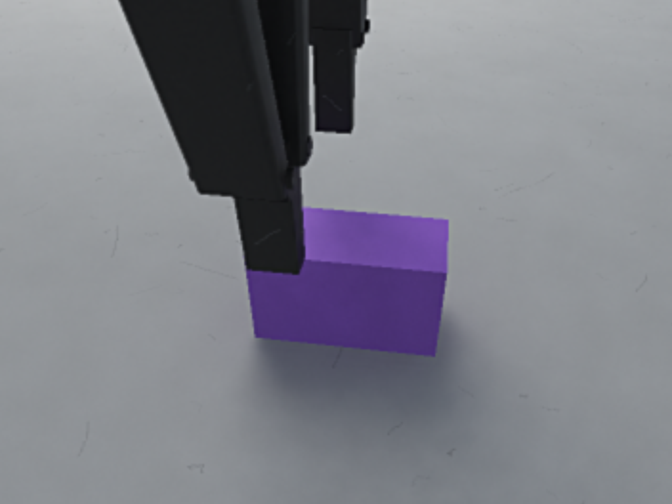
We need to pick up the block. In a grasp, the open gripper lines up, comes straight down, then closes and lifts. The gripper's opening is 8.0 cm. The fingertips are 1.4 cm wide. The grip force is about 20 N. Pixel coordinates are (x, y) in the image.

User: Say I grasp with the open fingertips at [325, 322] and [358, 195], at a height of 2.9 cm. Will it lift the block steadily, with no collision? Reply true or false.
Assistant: true
